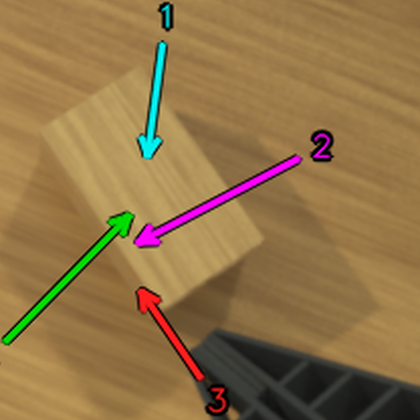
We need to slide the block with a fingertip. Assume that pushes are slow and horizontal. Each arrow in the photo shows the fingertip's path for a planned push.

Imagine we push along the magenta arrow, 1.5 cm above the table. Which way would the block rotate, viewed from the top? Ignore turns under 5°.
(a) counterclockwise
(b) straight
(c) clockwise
c
